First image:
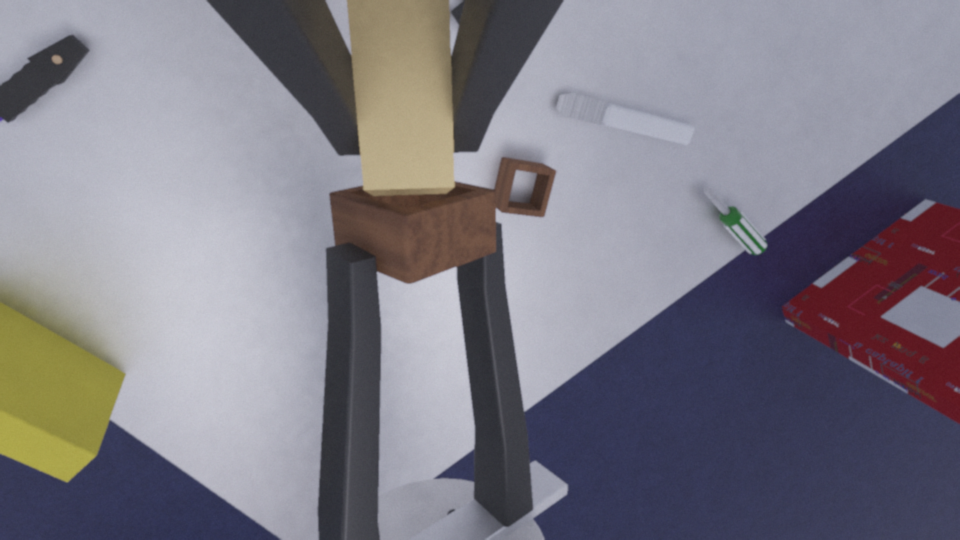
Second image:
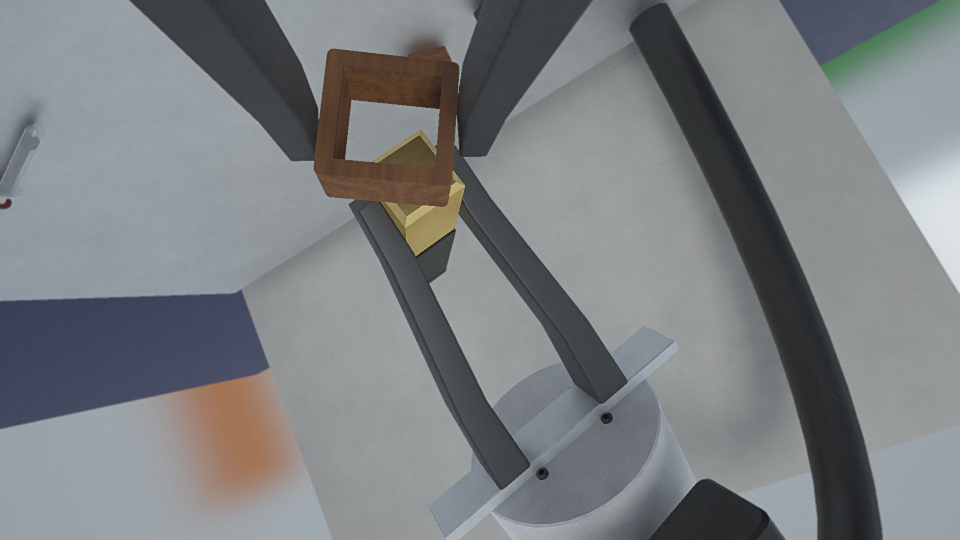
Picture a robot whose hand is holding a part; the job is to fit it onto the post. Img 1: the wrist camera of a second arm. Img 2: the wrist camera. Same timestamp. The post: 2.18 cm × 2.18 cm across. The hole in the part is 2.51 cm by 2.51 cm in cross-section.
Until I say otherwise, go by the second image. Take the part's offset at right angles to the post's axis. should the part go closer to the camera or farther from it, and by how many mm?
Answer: closer to the camera, 7.8 mm
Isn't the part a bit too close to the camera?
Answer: No
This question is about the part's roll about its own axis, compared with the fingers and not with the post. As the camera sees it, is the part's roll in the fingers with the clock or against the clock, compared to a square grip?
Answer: with the clock
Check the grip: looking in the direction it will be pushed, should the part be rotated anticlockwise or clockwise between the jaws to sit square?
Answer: It should be rotated anticlockwise between the jaws.
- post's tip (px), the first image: (410, 186)
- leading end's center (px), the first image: (413, 191)
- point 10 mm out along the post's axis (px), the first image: (412, 223)
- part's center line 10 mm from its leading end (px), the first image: (414, 225)
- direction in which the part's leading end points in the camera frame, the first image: [-0.01, -0.93, -0.37]
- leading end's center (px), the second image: (392, 145)
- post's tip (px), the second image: (413, 175)
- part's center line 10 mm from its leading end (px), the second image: (390, 130)
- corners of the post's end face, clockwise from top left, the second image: (369, 168), (419, 134), (456, 182), (406, 216)
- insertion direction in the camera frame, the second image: [-0.12, 0.19, 0.98]
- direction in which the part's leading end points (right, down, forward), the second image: [-0.12, 0.19, 0.98]
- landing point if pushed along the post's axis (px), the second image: (392, 150)
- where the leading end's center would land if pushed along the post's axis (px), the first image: (412, 178)
